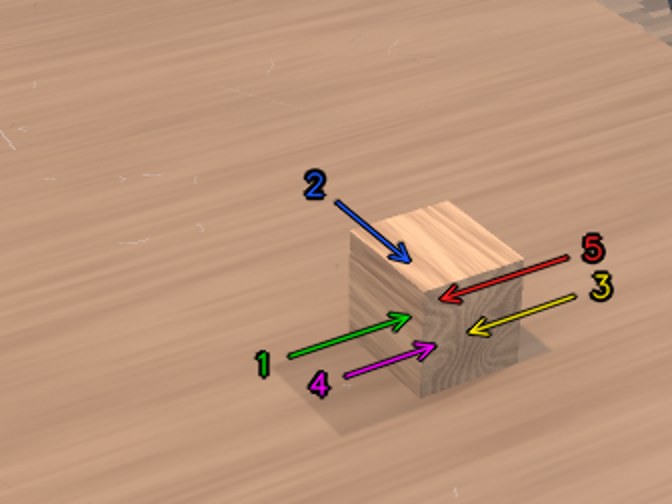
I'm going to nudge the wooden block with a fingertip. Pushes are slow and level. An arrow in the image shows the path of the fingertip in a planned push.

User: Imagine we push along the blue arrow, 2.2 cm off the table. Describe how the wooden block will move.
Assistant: It slides along with almost no turn.
